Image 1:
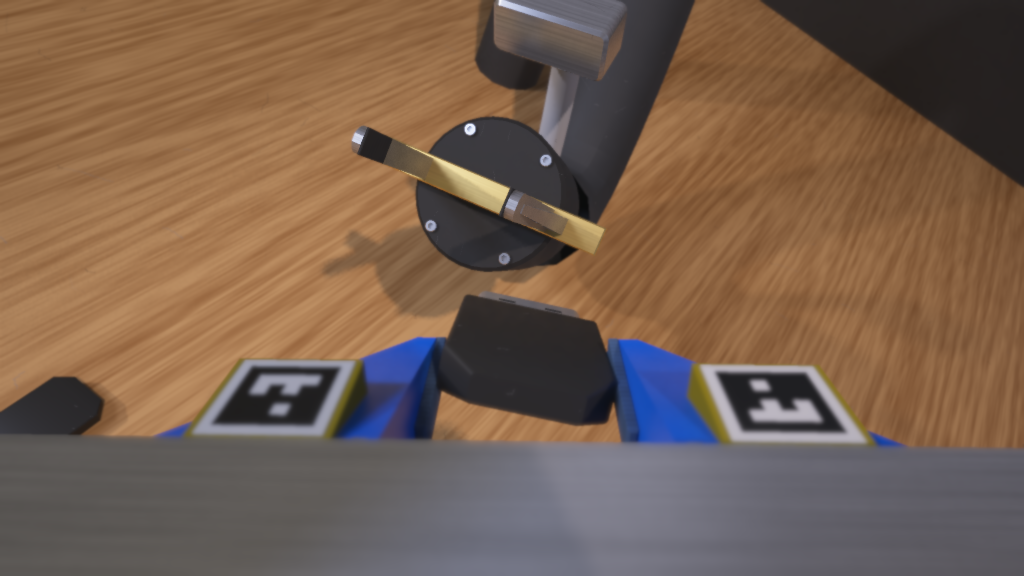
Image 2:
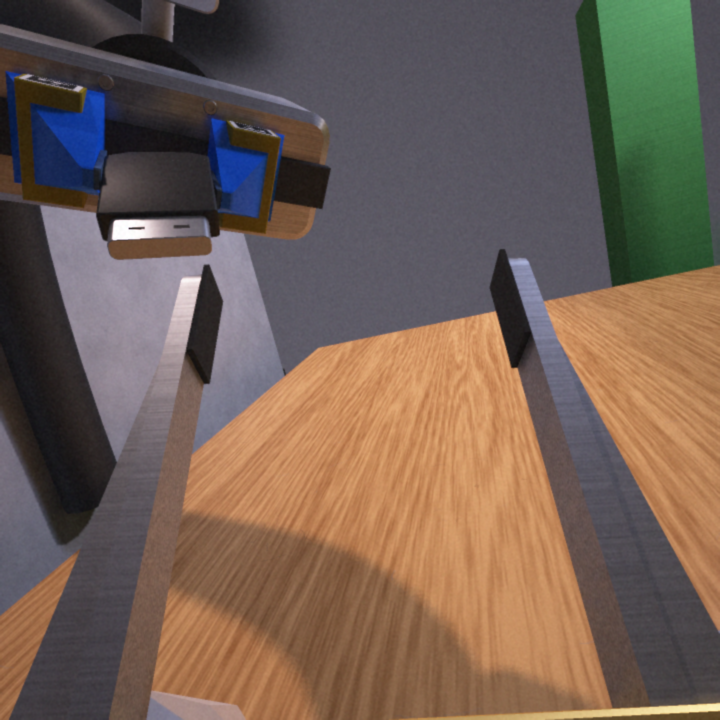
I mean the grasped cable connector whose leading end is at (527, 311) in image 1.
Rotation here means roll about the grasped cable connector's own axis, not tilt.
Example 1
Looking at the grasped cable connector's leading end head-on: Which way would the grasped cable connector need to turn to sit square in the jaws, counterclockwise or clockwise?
clockwise
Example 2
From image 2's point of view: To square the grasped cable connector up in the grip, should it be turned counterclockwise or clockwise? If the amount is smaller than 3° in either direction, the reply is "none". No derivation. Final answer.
clockwise
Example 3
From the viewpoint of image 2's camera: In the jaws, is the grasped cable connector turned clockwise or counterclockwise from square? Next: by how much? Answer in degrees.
12° counterclockwise
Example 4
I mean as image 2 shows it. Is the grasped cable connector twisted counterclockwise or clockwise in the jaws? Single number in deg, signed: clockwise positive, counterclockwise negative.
-12
